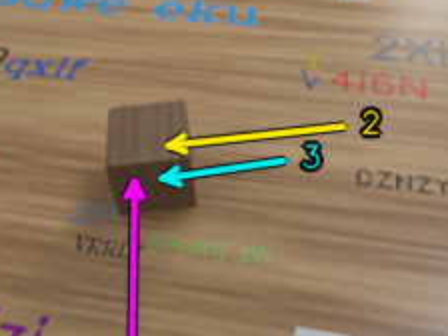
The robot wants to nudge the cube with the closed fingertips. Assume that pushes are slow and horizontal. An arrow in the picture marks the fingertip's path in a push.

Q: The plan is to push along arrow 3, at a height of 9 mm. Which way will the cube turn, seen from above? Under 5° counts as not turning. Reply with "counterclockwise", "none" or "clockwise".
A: clockwise
